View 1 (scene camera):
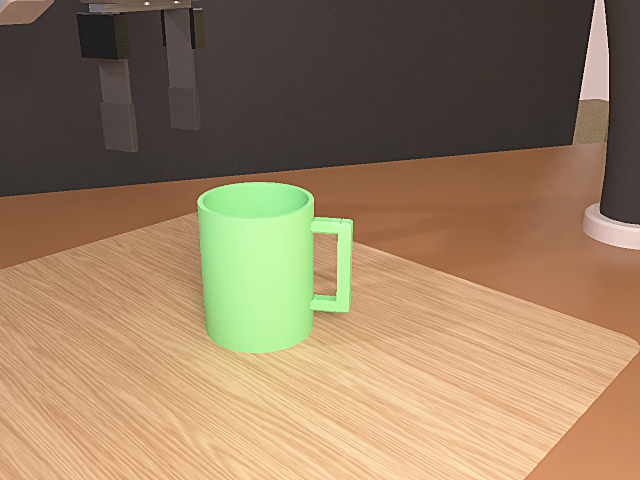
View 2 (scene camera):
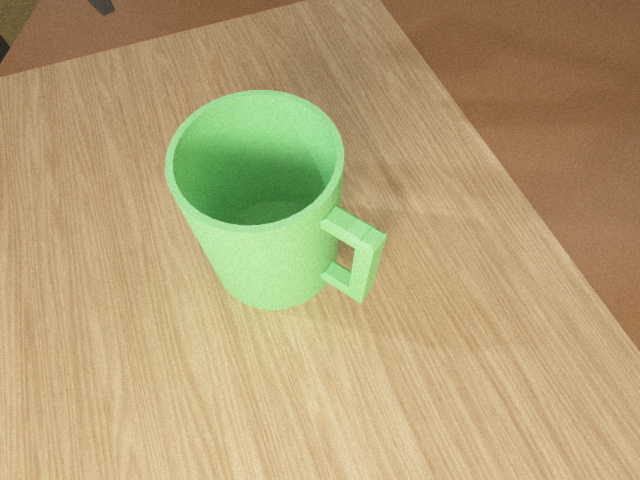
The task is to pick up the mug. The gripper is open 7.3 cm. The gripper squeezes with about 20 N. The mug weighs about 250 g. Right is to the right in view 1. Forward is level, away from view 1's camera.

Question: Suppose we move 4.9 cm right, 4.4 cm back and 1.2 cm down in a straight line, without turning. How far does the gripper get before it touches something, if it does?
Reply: All the way
